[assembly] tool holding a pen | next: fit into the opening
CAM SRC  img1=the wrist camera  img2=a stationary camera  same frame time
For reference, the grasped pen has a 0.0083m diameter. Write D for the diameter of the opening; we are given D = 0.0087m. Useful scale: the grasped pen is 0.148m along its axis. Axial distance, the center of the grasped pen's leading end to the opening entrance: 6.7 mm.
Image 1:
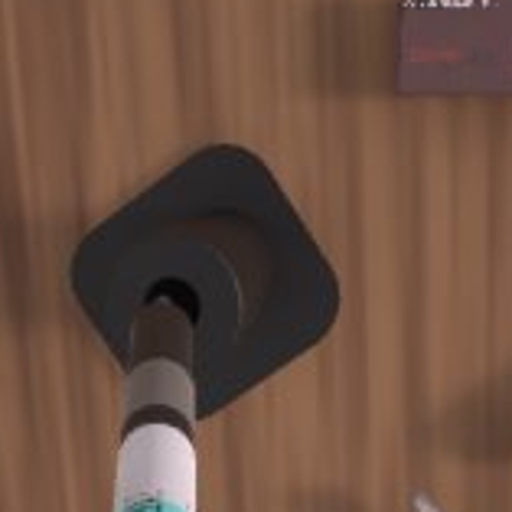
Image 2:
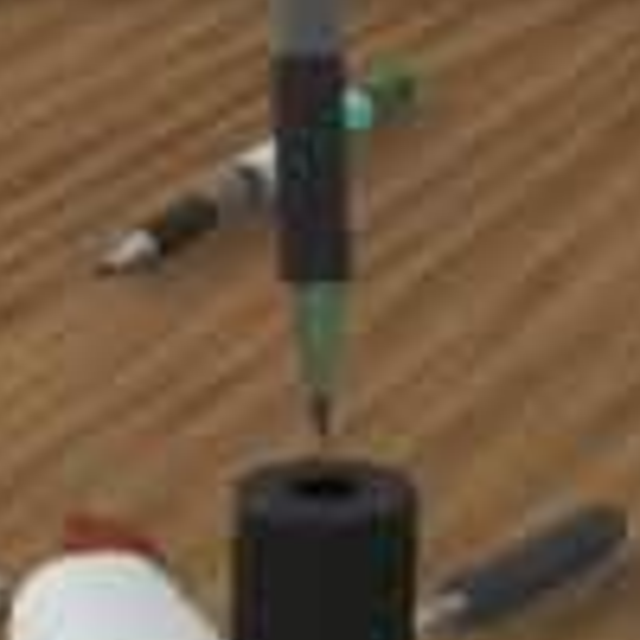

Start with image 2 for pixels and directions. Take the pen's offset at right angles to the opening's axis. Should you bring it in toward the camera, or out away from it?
Out away from it

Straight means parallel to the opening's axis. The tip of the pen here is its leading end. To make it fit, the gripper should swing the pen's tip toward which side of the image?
Left

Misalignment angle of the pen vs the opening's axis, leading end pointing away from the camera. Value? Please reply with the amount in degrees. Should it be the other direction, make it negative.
-11

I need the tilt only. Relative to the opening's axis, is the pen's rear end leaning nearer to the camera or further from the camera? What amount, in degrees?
11 degrees further
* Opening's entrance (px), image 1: [171, 307]
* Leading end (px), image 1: [162, 297]
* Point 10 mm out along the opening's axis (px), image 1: [161, 315]
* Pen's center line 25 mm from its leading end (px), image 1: [161, 348]
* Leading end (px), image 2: [321, 437]
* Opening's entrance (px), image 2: [326, 487]
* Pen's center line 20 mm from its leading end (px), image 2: [314, 261]
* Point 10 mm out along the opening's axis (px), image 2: [327, 404]
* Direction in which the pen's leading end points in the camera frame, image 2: [0.03, 1.00, 0.03]
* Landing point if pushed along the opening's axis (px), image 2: [320, 493]
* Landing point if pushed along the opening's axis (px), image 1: [169, 293]

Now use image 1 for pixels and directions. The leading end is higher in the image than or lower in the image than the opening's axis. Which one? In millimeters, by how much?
2.0 mm higher
